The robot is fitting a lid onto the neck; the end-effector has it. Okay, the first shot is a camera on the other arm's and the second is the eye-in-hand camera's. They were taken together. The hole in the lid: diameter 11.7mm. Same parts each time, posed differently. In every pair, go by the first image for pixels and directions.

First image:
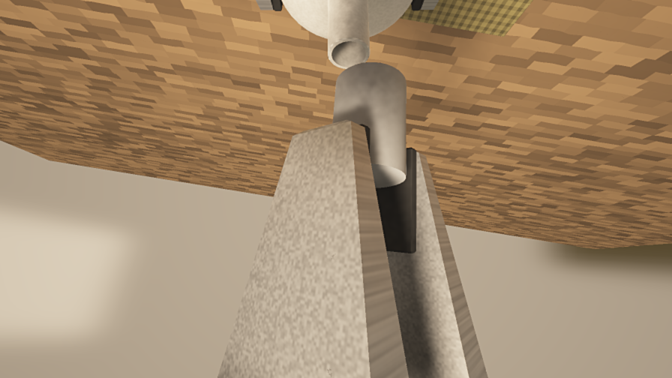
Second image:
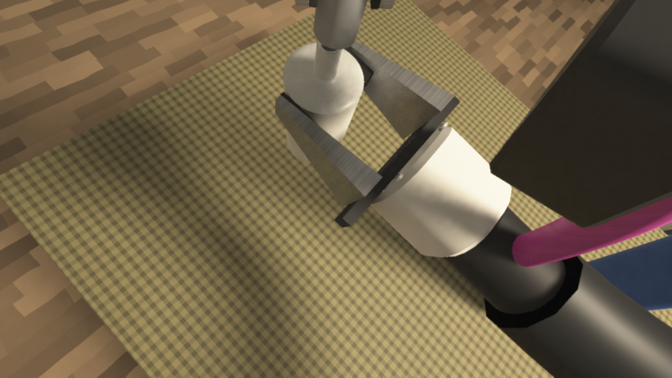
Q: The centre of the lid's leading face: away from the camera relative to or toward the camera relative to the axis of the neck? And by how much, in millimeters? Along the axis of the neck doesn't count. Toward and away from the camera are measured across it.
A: Toward, 4.0 mm

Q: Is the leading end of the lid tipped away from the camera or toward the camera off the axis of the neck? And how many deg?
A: Toward, 1°
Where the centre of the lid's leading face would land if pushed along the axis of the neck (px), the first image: (368, 40)
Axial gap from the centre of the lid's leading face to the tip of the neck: 12.3 mm

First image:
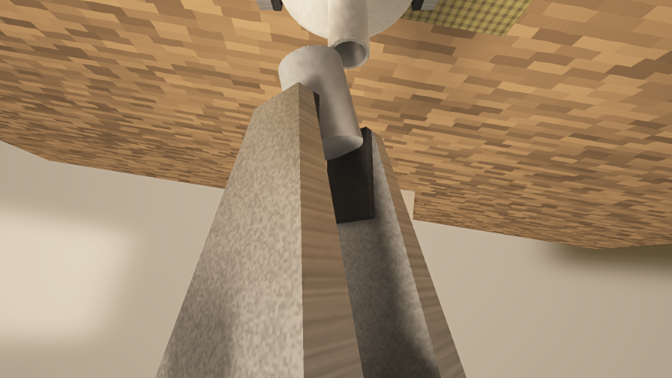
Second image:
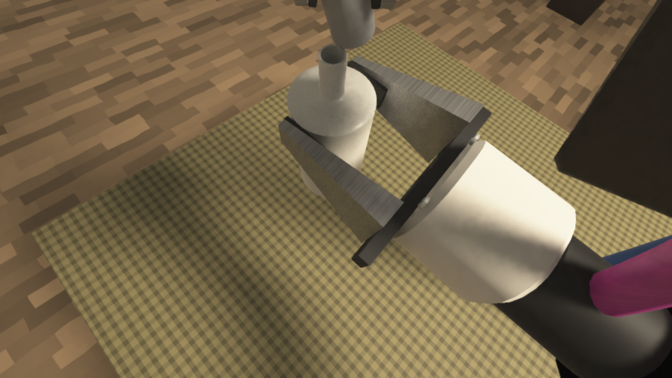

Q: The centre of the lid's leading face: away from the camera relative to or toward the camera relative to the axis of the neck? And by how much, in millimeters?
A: Toward, 0.8 mm

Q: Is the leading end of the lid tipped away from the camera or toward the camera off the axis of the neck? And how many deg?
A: Toward, 6°
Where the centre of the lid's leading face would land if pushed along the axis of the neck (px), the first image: (310, 51)
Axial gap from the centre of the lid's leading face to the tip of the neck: 4.4 mm
